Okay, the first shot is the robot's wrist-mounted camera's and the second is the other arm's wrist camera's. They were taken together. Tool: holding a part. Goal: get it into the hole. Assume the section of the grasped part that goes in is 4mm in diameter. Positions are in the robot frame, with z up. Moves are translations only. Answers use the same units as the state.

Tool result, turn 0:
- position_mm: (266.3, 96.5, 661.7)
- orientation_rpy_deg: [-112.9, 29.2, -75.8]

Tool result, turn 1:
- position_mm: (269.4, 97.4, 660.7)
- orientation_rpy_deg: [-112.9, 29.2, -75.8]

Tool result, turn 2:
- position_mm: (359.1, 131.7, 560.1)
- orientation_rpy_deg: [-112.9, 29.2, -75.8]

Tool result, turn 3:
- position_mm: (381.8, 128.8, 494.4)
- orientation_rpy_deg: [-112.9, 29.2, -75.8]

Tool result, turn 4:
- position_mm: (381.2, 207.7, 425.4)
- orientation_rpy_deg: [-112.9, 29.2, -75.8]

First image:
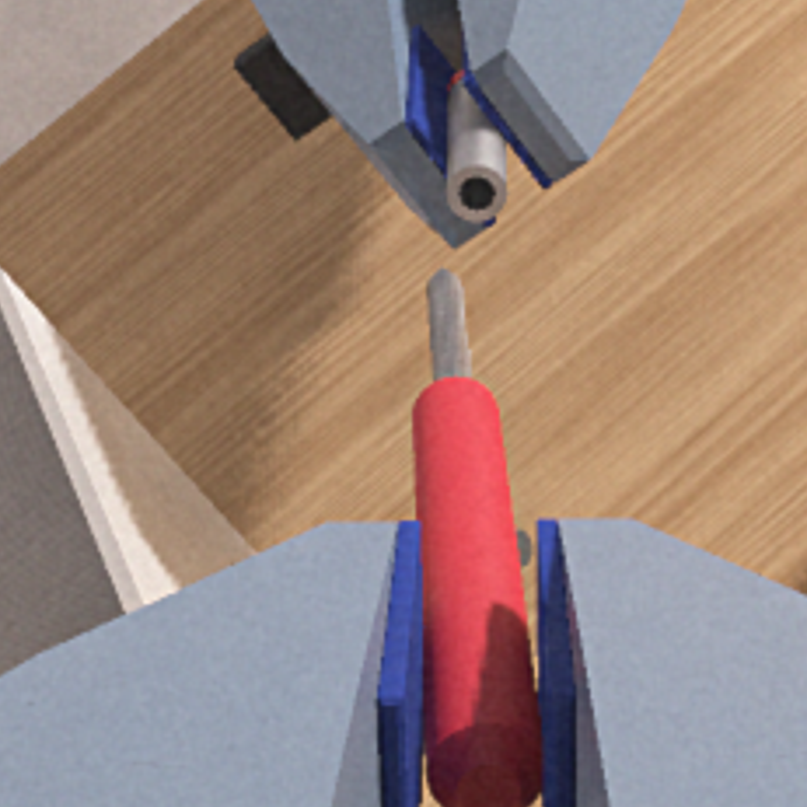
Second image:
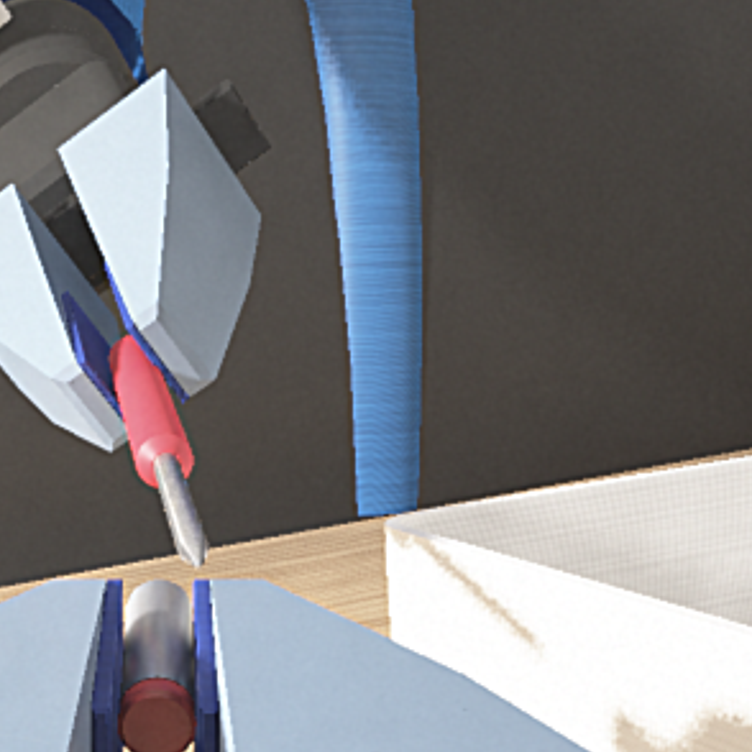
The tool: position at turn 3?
(381.8, 128.8, 494.4)
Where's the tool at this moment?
(381.2, 207.7, 425.4)
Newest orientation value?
[-112.9, 29.2, -75.8]
